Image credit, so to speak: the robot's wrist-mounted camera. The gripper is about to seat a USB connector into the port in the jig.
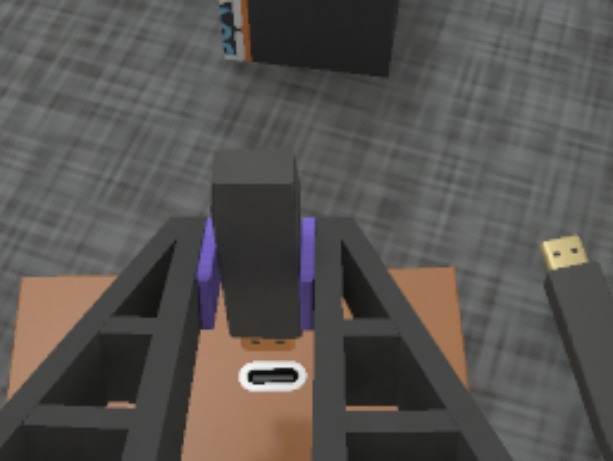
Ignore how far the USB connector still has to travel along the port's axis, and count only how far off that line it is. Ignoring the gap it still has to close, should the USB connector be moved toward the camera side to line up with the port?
No

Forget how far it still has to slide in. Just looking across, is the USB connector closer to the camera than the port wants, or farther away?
closer
